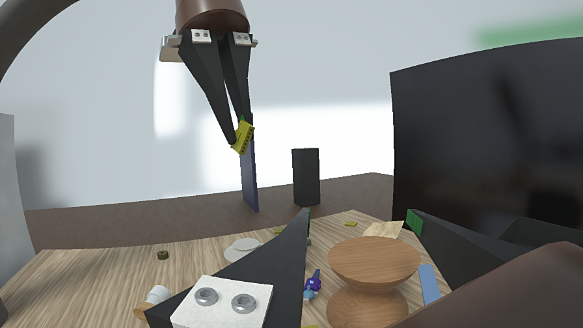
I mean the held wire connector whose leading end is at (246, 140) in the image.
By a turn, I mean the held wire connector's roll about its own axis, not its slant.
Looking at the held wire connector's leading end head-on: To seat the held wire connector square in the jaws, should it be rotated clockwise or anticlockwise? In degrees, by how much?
Anticlockwise, 21.9°
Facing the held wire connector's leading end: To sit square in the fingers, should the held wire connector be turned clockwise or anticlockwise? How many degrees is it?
Anticlockwise, 21.9°
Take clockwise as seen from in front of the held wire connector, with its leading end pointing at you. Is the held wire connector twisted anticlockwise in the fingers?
No
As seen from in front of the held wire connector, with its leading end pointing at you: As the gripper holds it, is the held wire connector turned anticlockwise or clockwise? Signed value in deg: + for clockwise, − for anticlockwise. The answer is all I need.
21.9
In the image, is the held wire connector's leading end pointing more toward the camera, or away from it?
Toward
